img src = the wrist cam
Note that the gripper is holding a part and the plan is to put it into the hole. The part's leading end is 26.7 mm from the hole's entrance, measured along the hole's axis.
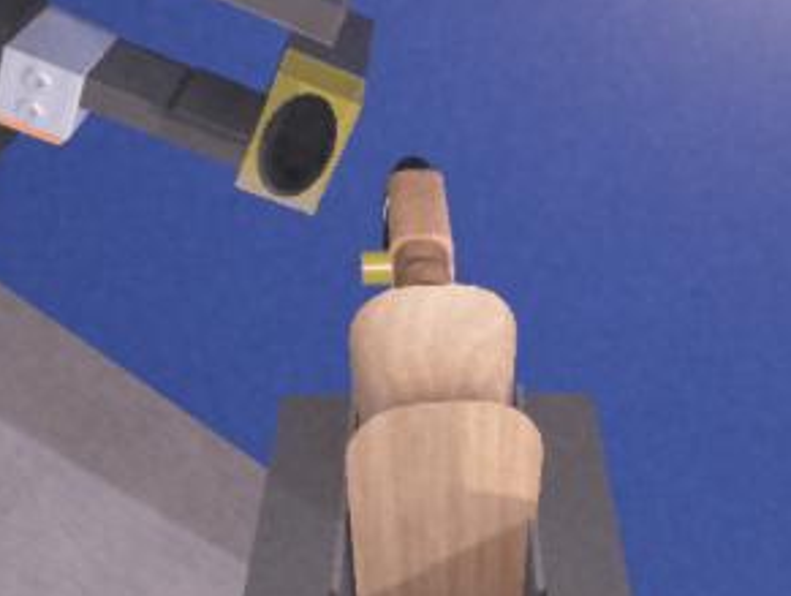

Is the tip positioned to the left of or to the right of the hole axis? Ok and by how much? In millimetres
23.1 mm right
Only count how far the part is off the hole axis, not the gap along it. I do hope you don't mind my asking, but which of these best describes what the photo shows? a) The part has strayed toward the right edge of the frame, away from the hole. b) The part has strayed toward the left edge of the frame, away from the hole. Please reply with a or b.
a
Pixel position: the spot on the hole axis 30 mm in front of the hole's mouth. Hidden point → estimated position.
[273, 233]
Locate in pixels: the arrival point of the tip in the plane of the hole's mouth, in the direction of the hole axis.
[416, 134]
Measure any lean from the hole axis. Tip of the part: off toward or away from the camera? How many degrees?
Away, 3.1°
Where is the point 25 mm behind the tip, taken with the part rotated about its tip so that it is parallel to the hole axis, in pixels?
[410, 300]
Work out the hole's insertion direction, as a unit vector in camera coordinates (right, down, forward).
[-0.01, -0.57, 0.82]
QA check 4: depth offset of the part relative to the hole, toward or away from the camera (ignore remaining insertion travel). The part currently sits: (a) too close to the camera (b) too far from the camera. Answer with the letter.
a
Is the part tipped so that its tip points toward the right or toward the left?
Its tip points toward the left.
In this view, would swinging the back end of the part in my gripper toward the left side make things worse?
No
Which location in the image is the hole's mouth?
[296, 147]
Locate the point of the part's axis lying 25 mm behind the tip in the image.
[421, 294]
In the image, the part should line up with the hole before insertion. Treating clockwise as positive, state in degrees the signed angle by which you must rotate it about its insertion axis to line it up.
+24.5°
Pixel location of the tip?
[413, 208]
